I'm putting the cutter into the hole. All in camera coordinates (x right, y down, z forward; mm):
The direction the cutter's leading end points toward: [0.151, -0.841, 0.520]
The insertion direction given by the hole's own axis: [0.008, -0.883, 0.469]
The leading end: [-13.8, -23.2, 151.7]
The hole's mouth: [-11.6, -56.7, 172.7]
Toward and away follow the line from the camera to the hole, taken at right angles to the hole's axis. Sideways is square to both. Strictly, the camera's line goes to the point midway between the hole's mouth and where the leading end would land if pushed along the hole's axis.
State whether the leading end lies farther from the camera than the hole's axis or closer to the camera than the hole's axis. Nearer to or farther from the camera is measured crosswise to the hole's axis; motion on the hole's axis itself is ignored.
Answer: closer
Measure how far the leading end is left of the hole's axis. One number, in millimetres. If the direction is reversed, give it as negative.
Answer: +2
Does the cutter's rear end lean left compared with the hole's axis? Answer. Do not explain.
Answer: yes
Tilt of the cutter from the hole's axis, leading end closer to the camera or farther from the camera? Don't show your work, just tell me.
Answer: farther
